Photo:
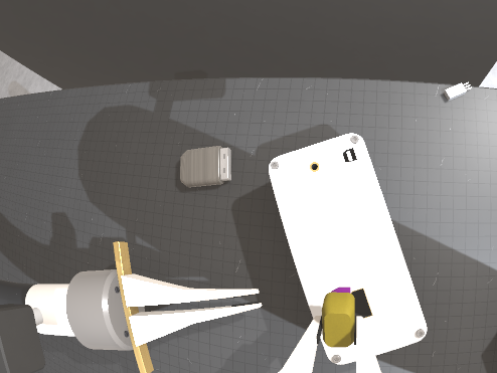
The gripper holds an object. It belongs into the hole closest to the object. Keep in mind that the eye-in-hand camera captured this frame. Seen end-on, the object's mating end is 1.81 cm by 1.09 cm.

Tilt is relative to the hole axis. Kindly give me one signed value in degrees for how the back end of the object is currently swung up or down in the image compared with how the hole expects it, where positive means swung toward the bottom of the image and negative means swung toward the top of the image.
+14°
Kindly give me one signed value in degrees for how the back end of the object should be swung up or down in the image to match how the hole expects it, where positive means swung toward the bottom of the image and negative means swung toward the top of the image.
-14°
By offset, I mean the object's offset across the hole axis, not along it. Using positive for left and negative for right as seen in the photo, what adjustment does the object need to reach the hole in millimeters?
-10 mm
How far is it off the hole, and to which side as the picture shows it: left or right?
10 mm to the left
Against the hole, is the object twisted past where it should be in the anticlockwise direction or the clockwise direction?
clockwise
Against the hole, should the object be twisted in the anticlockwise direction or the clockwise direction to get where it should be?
anticlockwise
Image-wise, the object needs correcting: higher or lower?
Lower
